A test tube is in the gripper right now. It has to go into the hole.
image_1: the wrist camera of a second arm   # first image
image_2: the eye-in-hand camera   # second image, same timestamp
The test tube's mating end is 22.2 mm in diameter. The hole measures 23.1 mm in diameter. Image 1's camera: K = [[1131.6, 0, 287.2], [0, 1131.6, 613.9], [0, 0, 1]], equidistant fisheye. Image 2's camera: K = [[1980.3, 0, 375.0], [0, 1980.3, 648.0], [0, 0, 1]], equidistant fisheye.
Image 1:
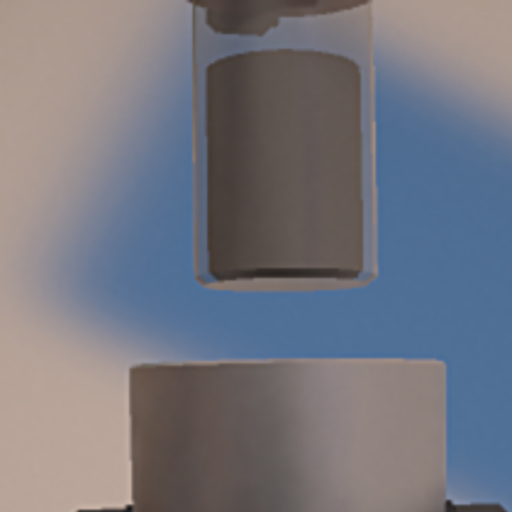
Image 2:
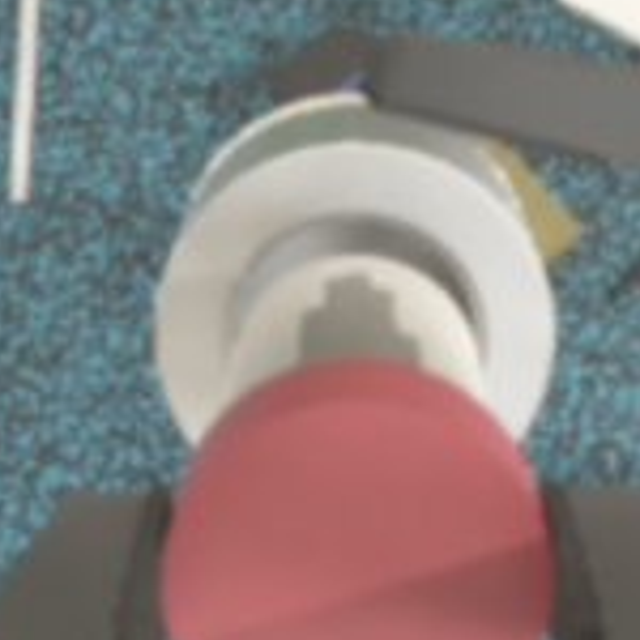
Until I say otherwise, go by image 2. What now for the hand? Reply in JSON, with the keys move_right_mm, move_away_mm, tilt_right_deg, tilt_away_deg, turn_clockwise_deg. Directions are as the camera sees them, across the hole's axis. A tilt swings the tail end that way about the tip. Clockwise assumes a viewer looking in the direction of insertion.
{"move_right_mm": 0.0, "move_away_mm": 0.0, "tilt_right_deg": 0, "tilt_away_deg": 0, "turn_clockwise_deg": 0}
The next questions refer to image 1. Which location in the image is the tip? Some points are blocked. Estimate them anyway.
(286, 284)
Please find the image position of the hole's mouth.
(287, 361)
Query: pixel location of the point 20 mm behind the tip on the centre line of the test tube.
(283, 125)
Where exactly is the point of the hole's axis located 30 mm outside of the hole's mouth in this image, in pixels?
(283, 121)
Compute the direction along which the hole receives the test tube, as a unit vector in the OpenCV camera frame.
[0.01, 0.98, 0.20]
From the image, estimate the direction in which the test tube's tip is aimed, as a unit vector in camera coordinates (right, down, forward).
[0.01, 0.98, 0.20]
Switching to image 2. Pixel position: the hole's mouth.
(354, 341)
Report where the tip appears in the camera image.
(354, 371)
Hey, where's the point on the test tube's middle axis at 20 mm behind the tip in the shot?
(355, 445)
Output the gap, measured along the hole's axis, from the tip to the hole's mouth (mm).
9.4
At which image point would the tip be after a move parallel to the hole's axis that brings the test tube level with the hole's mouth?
(354, 341)
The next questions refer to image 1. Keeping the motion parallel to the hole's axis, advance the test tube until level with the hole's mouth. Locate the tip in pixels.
(287, 361)
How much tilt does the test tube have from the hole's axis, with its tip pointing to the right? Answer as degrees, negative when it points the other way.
0
